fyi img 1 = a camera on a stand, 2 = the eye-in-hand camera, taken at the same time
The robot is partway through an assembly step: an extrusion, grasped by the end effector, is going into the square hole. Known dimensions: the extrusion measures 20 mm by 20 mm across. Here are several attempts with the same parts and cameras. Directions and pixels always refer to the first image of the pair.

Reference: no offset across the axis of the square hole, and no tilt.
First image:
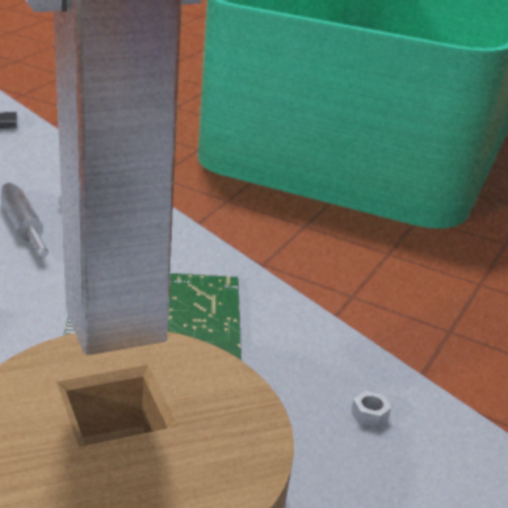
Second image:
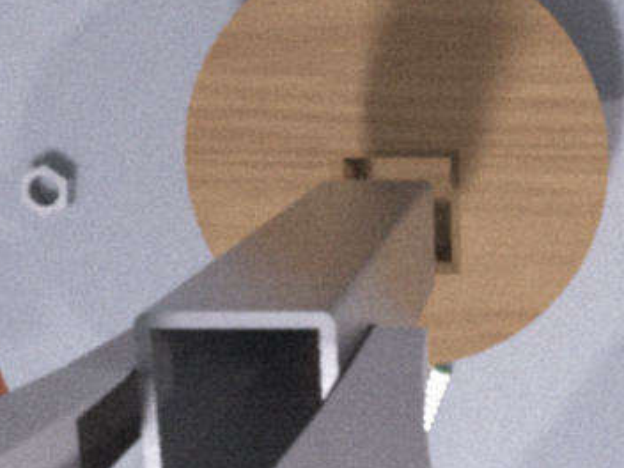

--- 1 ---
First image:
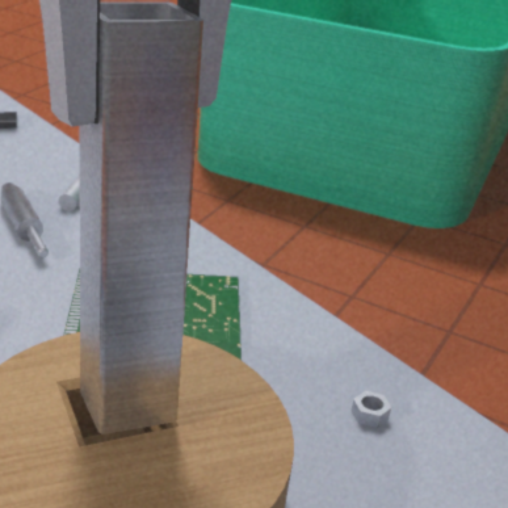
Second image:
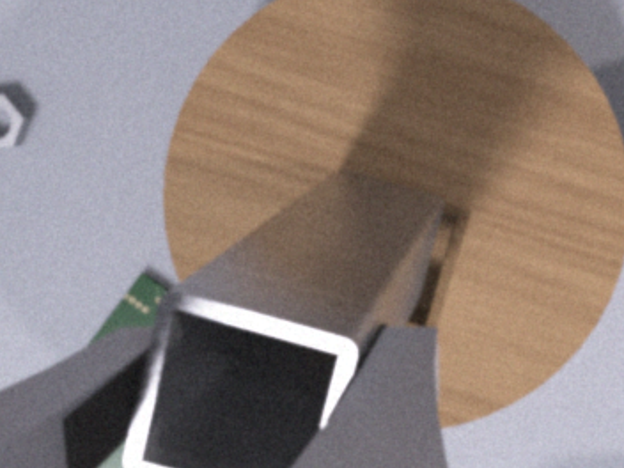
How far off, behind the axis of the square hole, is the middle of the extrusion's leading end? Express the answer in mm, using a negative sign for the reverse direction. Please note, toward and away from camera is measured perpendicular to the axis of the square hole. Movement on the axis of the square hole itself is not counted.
-3
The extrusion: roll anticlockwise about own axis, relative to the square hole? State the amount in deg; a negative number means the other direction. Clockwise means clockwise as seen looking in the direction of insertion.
1
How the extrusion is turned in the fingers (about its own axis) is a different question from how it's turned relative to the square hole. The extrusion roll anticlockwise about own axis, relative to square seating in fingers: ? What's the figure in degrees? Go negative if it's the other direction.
-16
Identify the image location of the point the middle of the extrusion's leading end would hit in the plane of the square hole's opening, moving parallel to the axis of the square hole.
(127, 411)

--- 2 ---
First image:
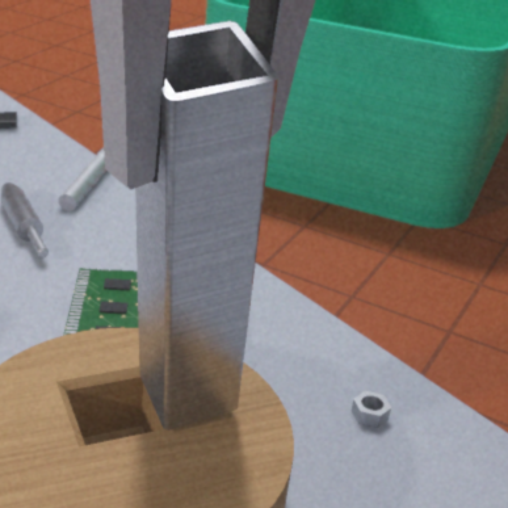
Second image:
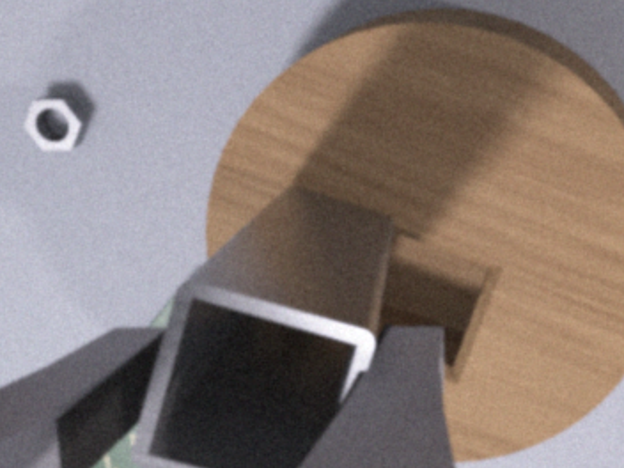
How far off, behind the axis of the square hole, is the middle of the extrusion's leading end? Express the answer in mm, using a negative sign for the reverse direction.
2
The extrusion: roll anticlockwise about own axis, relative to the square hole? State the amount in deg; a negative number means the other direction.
2
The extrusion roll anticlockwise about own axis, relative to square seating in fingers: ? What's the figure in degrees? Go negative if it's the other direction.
-18
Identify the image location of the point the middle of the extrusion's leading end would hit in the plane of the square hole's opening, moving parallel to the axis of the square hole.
(187, 401)

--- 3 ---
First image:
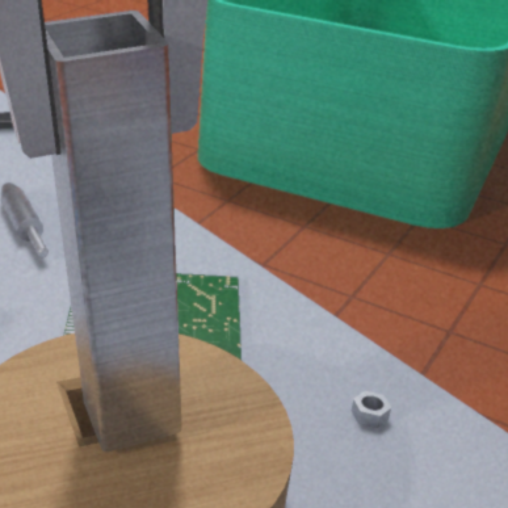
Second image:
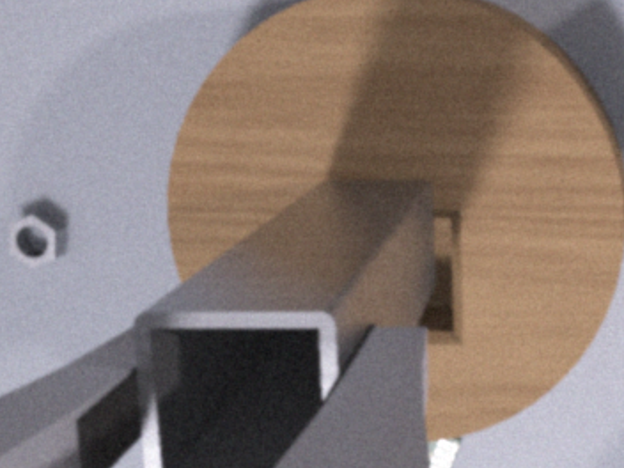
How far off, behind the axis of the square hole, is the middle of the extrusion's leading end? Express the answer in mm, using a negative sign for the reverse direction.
-7
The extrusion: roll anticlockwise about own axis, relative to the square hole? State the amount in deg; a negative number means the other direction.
0
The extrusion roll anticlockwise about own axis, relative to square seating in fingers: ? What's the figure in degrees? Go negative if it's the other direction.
0
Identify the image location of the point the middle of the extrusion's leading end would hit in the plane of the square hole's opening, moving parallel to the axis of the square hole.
(131, 423)

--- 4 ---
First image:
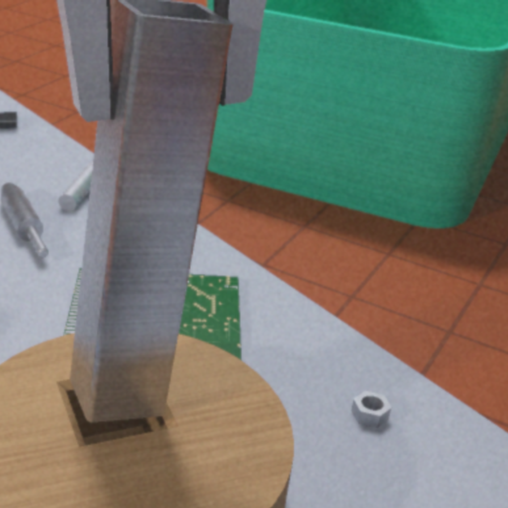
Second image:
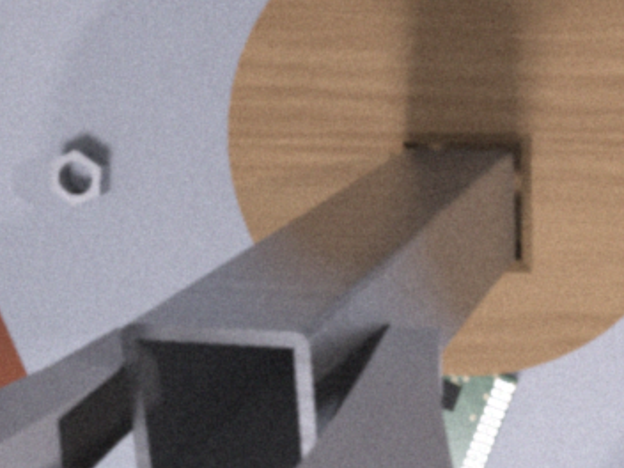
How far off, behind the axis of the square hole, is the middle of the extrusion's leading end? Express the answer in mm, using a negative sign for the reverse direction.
0
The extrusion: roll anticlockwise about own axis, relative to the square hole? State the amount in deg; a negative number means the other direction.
0
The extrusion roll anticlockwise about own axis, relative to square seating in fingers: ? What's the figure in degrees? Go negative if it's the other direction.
0
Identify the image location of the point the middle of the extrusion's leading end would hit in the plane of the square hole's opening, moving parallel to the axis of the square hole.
(116, 403)
